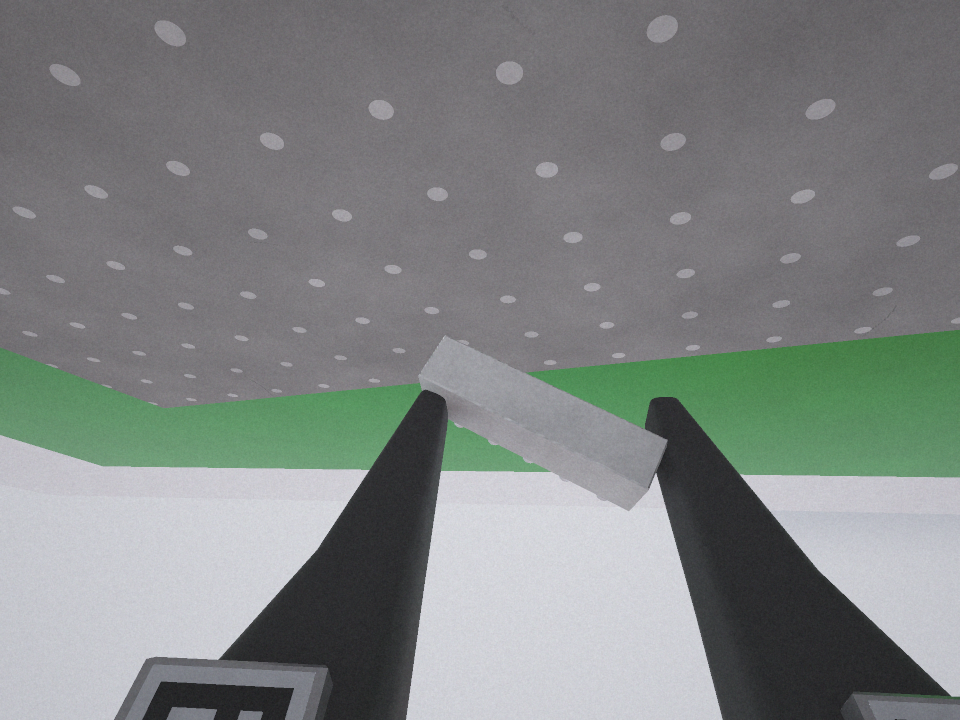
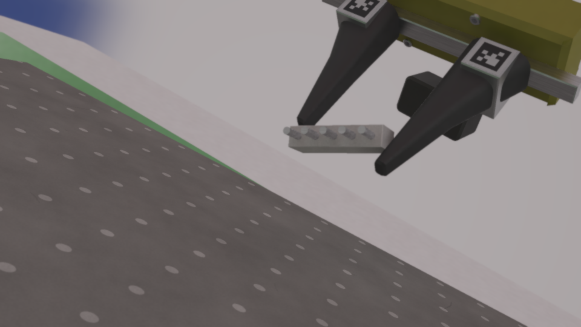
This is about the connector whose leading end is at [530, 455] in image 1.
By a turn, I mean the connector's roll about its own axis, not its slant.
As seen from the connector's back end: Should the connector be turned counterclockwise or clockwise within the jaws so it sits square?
counterclockwise
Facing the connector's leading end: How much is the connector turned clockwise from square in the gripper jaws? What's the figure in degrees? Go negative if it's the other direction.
-26
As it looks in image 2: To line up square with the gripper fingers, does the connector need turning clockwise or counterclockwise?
clockwise
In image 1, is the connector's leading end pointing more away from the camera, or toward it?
away
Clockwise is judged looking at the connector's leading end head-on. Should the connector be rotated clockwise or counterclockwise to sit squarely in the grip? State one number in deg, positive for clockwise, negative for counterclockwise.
26
